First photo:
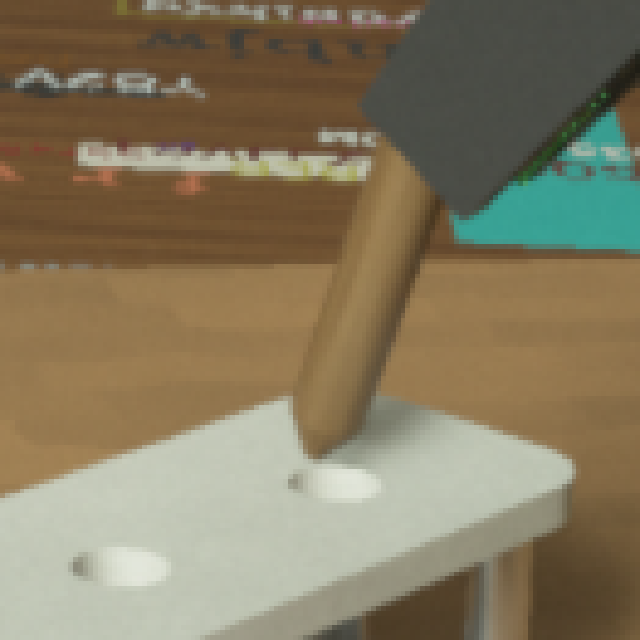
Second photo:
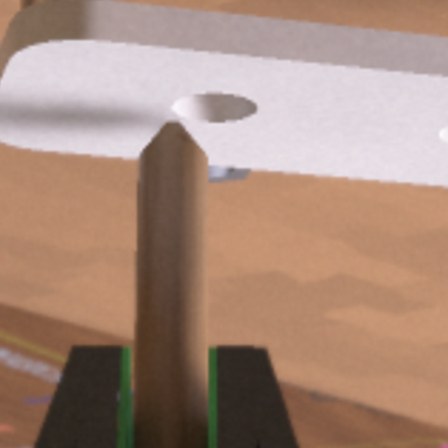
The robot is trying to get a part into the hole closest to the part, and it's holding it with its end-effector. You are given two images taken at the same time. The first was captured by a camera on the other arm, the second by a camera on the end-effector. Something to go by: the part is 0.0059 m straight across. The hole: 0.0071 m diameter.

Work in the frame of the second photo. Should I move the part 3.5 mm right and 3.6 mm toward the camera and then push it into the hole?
Not yet. Tilt the part's tail end 17° away from the camera, pivoting on its leading end. Then make that move, and slide it straight in.
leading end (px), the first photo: [313, 455]
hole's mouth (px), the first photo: [335, 483]
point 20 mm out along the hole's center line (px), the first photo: [344, 221]
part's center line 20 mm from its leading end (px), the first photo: [393, 222]
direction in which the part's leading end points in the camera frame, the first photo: [-0.36, 0.74, 0.58]
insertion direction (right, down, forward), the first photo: [-0.09, 0.85, 0.52]
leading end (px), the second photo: [173, 126]
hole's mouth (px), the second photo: [215, 108]
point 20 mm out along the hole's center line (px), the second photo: [213, 341]
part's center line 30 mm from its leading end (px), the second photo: [170, 438]
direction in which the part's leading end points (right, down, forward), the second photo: [-0.01, -0.87, 0.49]
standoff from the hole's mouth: 0.4 mm
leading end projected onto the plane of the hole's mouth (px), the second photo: [173, 122]
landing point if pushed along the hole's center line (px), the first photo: [312, 460]

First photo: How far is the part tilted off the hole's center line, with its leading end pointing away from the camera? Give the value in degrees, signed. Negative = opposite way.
8

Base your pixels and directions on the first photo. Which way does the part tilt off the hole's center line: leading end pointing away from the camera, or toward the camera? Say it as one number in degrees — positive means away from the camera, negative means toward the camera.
8
